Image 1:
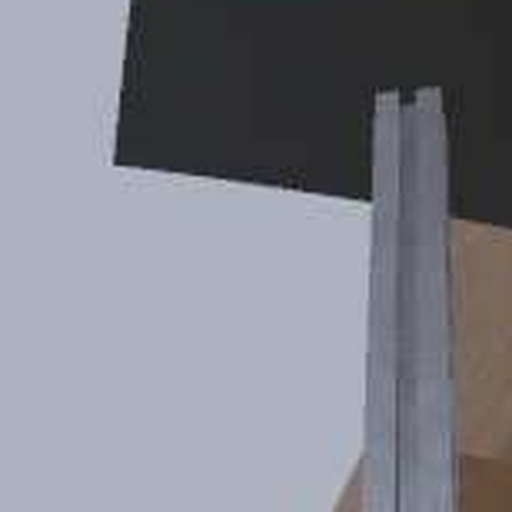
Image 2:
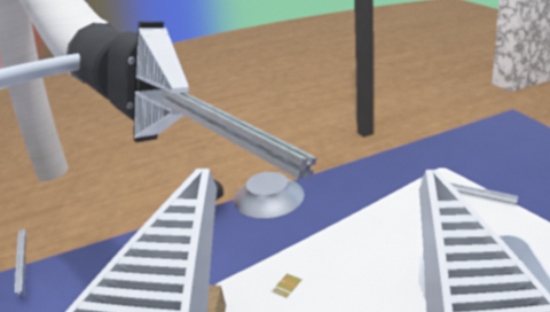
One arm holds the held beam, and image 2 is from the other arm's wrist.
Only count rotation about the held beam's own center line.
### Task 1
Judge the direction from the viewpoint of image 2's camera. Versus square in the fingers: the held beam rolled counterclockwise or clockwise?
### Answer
Clockwise
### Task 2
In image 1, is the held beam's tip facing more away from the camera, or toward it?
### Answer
Away
